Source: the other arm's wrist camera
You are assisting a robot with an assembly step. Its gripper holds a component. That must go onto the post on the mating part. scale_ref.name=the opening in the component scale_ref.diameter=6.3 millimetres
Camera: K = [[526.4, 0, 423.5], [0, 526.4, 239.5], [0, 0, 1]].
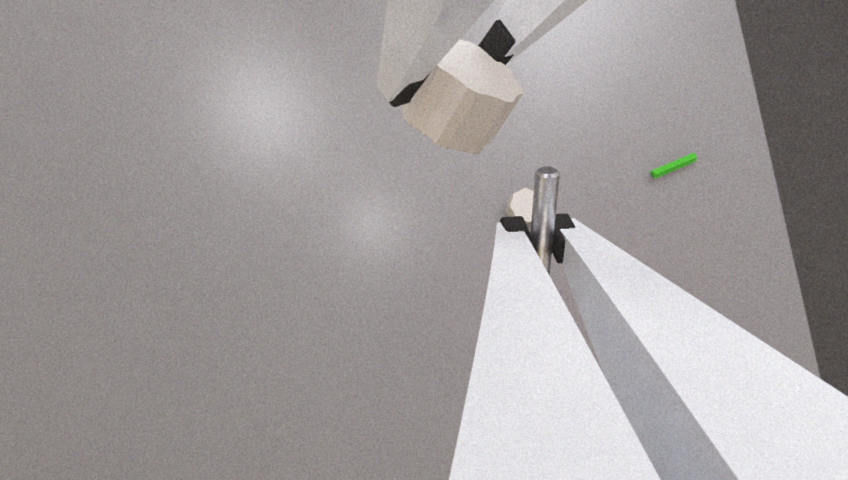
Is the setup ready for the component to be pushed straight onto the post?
No. Tilt the component's rear end 29° left and 8° farther from the camera, pivoting on its leading end. Move the component 26.3 mm right and 9.1 mm closer to the camera. Then slide it straight on.
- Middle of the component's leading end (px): [443, 119]
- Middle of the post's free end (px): [547, 170]
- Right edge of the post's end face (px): [557, 170]
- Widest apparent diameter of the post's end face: 19 px
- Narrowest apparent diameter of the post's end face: 8 px
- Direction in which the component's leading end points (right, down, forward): [-0.43, 0.66, 0.62]
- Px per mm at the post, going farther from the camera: 1.7
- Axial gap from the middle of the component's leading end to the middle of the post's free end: 9.7 mm
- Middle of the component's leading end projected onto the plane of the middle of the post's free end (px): [444, 155]
